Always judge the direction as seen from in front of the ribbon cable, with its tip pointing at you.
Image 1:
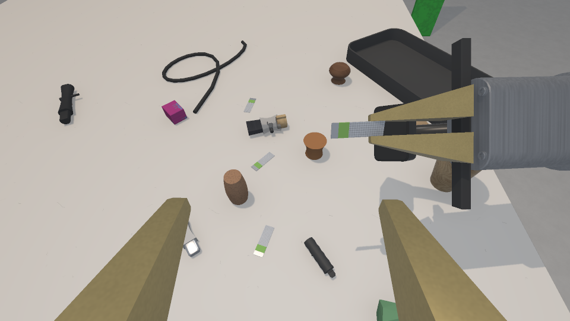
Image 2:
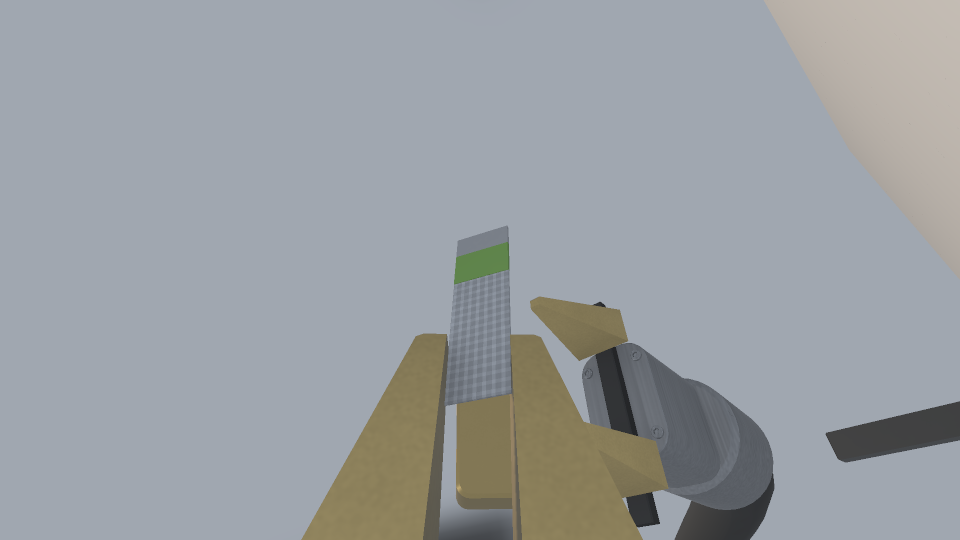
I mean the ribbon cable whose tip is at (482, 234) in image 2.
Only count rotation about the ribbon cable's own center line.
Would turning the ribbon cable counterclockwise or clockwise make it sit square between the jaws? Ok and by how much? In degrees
counterclockwise, 23.2°
